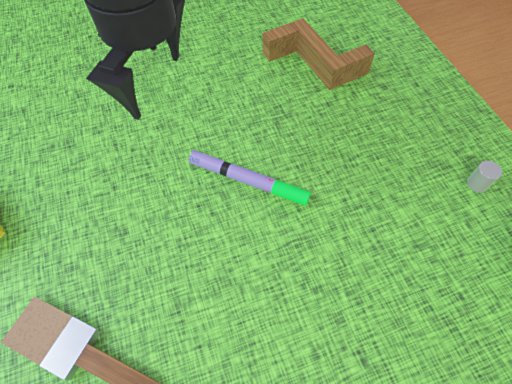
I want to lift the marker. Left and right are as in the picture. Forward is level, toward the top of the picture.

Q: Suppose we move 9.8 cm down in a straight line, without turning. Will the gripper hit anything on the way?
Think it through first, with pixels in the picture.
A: Path of the gripper's tip: (158, 87) to (179, 151)
Height above the table: 12.1 cm to 2.3 cm
Nothing is in the way.
Answer: No.
